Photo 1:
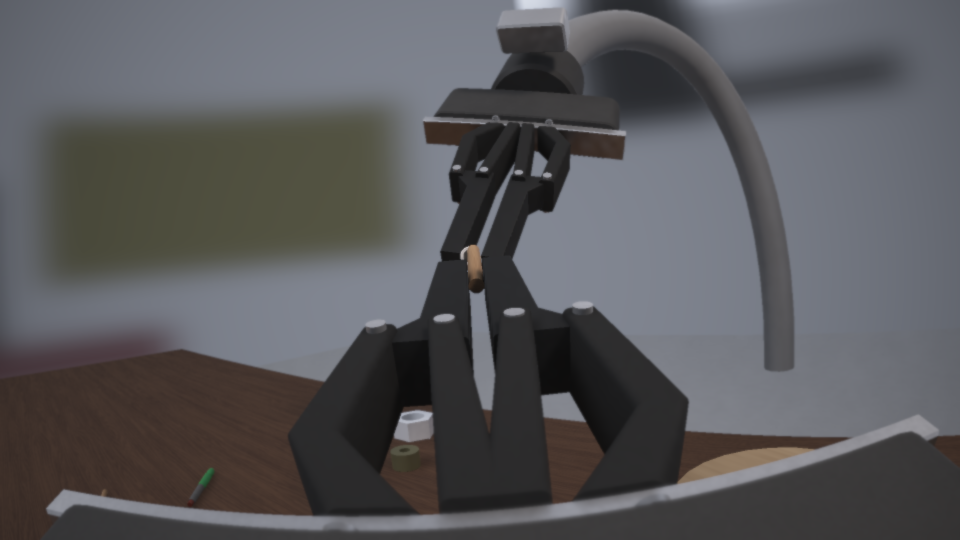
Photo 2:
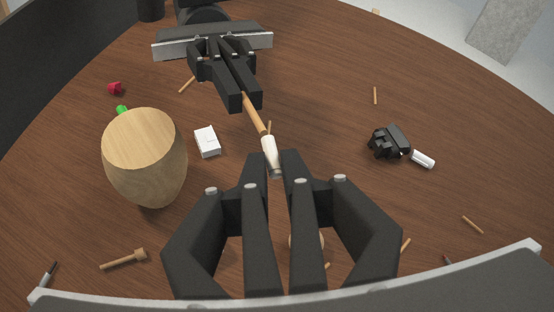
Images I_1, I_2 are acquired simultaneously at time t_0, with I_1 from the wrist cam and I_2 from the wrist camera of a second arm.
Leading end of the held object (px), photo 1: (473, 250)
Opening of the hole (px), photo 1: (469, 255)
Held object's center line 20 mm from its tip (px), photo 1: (474, 263)
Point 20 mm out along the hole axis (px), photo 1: (464, 246)
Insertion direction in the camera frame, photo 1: [0.10, 0.15, 0.98]
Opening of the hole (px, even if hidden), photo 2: (267, 137)
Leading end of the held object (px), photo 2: (263, 133)
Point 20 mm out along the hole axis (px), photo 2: (260, 109)
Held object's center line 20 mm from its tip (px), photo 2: (253, 115)
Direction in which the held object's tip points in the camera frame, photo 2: [0.34, 0.65, -0.68]
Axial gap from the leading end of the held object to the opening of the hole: 0.0023 m
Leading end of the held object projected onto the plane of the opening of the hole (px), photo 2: (264, 136)
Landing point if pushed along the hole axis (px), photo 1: (473, 251)
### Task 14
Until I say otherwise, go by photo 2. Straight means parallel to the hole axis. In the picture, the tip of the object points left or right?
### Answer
right
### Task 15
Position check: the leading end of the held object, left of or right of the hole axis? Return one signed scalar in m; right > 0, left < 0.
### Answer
-0.0013
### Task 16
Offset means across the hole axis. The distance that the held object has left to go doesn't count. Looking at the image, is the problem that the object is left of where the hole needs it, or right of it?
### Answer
It's left of it.
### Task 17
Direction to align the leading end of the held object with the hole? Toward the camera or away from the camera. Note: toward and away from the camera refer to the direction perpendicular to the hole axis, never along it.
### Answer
Away
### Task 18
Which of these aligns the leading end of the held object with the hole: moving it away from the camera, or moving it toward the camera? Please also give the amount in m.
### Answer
0.0020 m away
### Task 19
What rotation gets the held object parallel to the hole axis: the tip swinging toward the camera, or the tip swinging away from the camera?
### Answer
Away
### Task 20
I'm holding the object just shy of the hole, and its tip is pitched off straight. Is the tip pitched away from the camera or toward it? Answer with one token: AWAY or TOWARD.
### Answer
TOWARD
